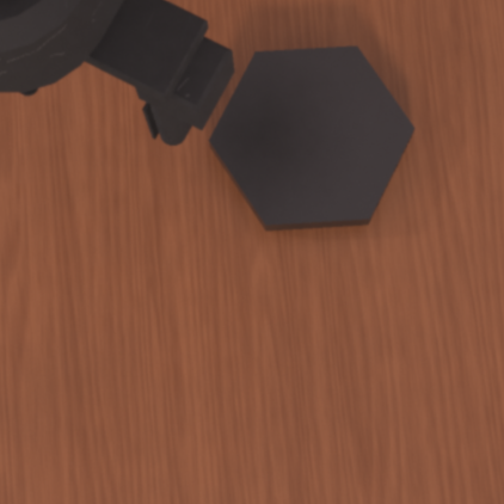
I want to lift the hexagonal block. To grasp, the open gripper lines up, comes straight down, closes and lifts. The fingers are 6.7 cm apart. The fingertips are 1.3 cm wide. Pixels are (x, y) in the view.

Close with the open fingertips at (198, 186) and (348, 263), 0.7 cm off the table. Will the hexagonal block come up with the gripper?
No
